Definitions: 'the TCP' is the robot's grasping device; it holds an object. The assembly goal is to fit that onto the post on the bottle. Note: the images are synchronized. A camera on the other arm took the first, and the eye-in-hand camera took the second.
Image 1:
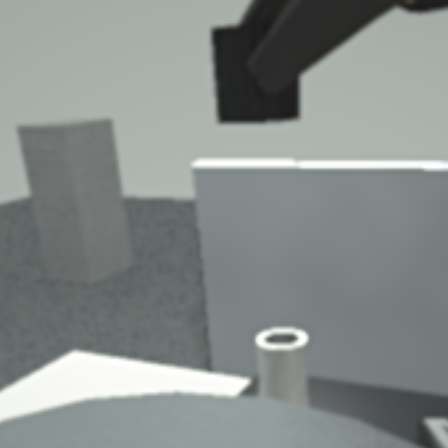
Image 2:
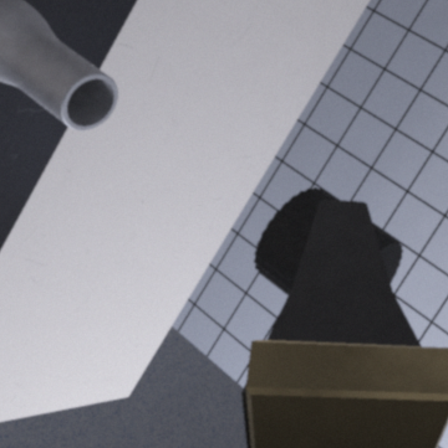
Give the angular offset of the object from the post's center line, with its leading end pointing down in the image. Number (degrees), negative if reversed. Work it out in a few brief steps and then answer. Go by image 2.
Leading end at [291, 231]
10 mm back along its center line: [327, 258]
If it were straight, that would be at [327, 258]
The difference has a component of 0.0 px down in the image
At about 4.91 px/mm, that's 0.0 / 4.91 = 0.0 mm
Its back end leans asin(0.0 / 10) = 0° that way
Answer: 0

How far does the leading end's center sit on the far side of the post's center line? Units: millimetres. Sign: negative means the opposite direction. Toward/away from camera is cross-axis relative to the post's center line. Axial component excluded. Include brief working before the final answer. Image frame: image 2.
Image 2: leading end at [291, 231], post at [91, 103]
Image 1: leading end at [259, 120], post at [281, 338]
Let g be the gap along the axis, d the offset away from image 2's camera, and s the offset downward in image 2
s ≈ -3.4 mm
In image 2 it looks 45.1 mm out along the axis: 0.72 g + 0.7 d + 0.01 s = 45.1
In image 1 it looks -3.7 mm across the axis (right is positive): -0.79 d + 0.61 s = -3.7
Solving: g = 60.7 mm, d = 2.1 mm
Answer: 2.1

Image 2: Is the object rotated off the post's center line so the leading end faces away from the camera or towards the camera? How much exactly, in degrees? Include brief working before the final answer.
If it were straight, the object would be seen about 64° from end-on
It's seen about 64° from end-on
Its back end leans 64 - 64 = 0°
Answer: 0°

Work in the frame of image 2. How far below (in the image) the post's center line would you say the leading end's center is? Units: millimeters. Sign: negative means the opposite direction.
-3.4
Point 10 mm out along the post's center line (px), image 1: [280, 307]
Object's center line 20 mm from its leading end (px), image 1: [254, 31]
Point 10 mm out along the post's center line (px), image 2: [118, 123]
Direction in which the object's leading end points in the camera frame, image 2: [-0.78, -0.53, 0.34]
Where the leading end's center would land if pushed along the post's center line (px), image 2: [105, 95]
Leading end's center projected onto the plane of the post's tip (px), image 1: [269, 340]
